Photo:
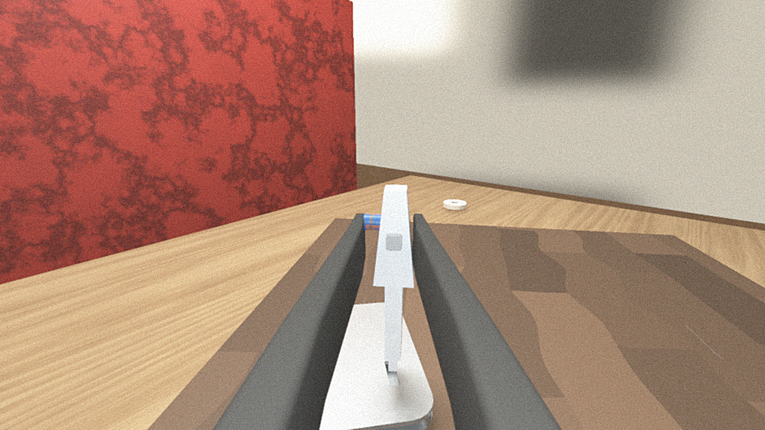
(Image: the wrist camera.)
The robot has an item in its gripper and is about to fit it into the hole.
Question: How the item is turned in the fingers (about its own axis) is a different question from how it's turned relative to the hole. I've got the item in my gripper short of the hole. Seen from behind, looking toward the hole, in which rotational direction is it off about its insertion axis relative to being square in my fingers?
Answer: Clockwise
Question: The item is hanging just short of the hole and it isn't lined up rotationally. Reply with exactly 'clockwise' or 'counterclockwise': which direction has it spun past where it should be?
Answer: clockwise
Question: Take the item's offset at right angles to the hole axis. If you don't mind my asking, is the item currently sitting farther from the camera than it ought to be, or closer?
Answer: closer
